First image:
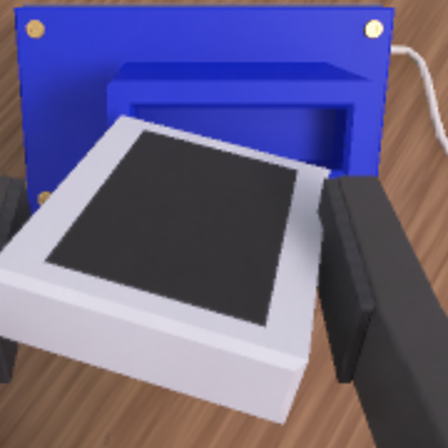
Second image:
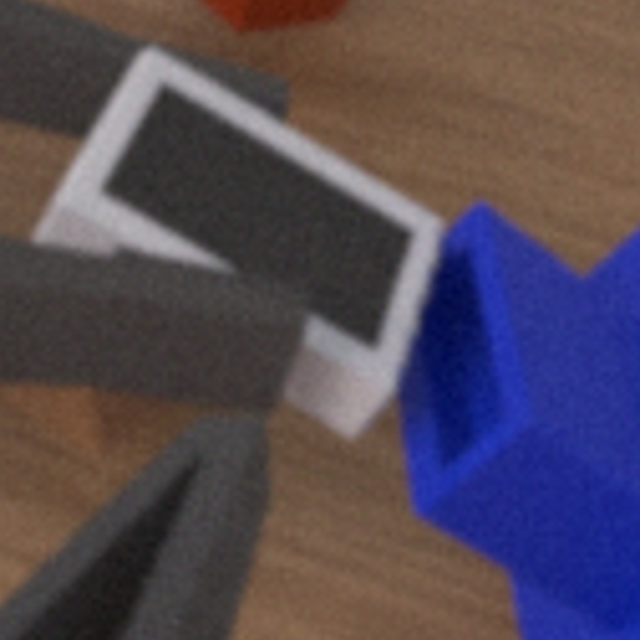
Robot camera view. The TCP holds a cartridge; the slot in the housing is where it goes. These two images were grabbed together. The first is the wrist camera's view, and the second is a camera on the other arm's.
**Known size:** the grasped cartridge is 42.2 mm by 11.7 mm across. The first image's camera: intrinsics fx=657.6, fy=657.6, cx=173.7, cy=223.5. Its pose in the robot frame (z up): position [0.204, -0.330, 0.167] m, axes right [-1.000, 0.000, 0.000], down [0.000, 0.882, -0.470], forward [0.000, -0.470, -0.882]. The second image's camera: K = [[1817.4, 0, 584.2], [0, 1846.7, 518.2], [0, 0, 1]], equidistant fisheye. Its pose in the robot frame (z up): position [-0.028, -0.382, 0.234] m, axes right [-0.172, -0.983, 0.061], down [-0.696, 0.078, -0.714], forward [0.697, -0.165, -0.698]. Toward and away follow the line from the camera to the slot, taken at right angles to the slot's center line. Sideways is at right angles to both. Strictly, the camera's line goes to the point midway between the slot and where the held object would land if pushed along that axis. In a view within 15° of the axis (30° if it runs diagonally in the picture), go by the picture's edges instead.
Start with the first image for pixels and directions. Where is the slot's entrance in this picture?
(240, 140)

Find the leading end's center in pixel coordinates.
(218, 165)

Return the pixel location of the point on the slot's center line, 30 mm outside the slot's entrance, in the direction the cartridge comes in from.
(258, 177)

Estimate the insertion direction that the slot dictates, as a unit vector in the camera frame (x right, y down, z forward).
[0.00, -0.32, 0.95]

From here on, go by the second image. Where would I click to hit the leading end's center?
(405, 328)

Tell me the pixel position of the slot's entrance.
(450, 349)

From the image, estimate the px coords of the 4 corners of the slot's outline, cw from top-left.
(407, 290), (463, 239), (499, 417), (437, 471)

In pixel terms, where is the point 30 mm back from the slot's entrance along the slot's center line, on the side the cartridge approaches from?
(306, 250)

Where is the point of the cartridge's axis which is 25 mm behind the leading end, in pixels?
(268, 248)

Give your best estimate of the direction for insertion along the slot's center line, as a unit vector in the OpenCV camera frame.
[0.67, 0.43, 0.60]

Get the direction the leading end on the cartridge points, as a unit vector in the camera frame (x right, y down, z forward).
[0.82, 0.47, 0.32]

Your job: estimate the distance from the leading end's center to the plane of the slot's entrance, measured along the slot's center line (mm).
5.3

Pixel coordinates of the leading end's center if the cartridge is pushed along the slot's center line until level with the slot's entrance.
(429, 345)

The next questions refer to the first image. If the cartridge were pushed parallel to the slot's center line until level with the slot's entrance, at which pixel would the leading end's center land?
(217, 159)

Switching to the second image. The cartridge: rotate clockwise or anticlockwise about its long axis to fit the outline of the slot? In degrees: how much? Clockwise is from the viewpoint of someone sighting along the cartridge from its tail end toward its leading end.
11.2° anticlockwise

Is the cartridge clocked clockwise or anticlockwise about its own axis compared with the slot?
Clockwise

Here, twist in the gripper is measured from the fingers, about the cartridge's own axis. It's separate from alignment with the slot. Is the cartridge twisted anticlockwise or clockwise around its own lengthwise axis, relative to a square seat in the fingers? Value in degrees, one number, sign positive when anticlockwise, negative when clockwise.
-9.7

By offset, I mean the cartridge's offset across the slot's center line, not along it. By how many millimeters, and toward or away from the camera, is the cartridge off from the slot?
6.1 mm away from the camera.

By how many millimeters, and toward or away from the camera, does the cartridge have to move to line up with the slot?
6.1 mm toward the camera.

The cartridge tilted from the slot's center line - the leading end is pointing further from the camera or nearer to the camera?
Nearer

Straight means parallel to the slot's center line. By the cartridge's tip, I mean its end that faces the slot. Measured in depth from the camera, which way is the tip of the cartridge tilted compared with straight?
Toward the camera
